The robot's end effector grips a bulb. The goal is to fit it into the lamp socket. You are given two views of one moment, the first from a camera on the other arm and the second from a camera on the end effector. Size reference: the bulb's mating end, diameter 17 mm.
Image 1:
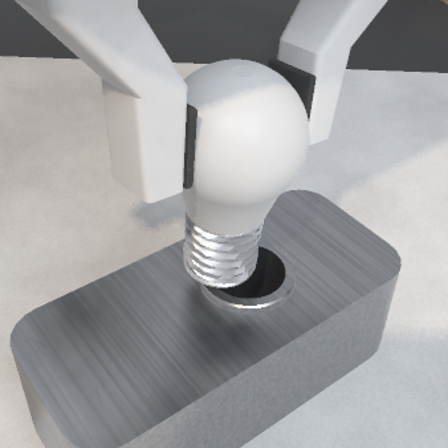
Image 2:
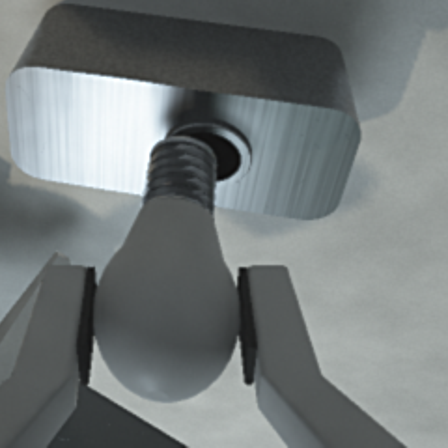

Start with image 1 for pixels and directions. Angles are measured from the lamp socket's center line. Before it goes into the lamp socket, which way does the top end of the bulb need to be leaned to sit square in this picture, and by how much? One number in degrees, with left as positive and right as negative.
4°

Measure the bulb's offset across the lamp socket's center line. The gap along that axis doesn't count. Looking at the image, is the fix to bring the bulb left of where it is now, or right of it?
The fix is to bring it right.

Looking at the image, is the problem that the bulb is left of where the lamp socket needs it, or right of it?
It's left of it.

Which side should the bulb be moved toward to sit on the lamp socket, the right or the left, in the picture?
right

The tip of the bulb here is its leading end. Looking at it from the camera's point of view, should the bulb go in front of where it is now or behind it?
behind

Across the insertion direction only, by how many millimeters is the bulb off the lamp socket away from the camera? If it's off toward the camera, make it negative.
-1 mm

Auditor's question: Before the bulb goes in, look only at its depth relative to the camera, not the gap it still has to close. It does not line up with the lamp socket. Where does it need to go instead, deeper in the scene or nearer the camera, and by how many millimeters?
Deeper in the scene, 1 mm

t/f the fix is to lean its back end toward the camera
false
